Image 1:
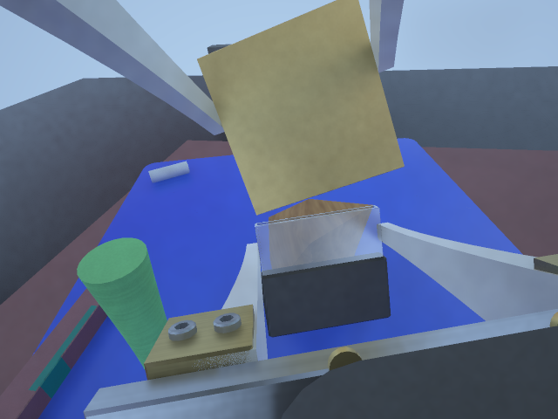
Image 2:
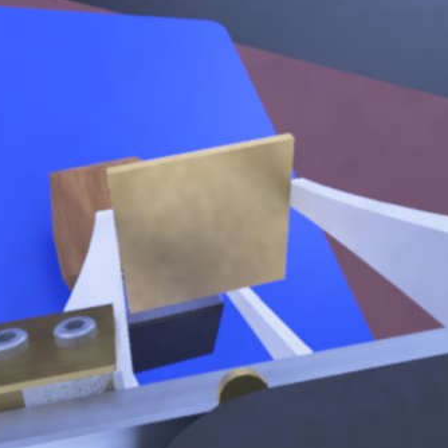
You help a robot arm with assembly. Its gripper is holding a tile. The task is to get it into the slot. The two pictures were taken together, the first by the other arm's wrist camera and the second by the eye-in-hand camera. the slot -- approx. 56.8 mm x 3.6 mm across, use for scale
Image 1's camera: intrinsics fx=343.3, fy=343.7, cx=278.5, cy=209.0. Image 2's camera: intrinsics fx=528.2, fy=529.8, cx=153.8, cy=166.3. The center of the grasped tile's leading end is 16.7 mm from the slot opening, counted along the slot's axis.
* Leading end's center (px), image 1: (327, 191)
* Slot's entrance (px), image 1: (316, 215)
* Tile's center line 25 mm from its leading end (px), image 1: (306, 125)
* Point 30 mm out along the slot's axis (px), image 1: (309, 151)
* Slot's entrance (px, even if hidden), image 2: (166, 268)
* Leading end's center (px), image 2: (207, 293)
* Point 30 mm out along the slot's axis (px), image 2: (175, 209)
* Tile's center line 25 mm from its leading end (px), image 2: (205, 239)
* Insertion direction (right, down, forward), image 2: [-0.11, 0.86, 0.49]
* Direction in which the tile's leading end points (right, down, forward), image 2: [0.09, 0.83, 0.55]
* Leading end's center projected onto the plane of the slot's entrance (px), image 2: (200, 327)
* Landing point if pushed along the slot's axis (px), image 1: (332, 234)
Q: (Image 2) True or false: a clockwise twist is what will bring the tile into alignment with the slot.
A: False
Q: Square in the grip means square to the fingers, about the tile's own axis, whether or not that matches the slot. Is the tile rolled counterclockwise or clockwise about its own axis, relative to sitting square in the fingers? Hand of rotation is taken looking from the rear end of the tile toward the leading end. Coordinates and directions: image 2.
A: Counterclockwise
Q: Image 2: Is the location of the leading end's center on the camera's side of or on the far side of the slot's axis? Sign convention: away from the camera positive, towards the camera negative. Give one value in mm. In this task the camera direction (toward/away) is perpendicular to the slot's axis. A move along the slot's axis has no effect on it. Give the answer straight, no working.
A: -28.3
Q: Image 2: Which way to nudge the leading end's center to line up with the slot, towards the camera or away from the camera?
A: Away
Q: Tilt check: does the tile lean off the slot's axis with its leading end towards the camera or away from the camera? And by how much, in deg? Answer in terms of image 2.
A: 6° away
